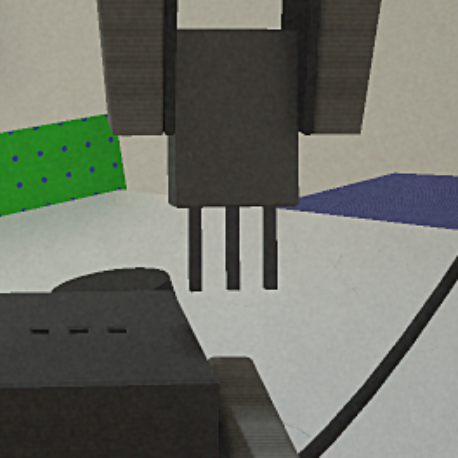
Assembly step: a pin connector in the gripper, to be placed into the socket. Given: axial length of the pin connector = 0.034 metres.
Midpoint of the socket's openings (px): [79, 329]
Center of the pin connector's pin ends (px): [233, 289]
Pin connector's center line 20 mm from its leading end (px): [231, 139]
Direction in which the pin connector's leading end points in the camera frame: [0.01, 1.00, 0.01]
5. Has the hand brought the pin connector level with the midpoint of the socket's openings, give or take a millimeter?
No
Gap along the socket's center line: 4.9 mm
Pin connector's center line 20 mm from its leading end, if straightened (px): [235, 140]
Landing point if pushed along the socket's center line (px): [232, 325]
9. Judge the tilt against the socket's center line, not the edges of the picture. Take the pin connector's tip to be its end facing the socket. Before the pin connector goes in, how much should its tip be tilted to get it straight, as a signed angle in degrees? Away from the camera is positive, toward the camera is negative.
+5.8°
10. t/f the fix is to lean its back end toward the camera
true
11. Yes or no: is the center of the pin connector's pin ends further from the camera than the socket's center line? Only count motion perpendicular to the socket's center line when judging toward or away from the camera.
Yes
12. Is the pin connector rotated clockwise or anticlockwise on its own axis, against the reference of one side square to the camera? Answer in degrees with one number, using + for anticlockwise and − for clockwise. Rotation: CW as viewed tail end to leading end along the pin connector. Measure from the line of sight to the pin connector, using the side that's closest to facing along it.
13.8
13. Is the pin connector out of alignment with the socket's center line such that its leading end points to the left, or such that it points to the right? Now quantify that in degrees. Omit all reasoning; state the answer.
1.0° right
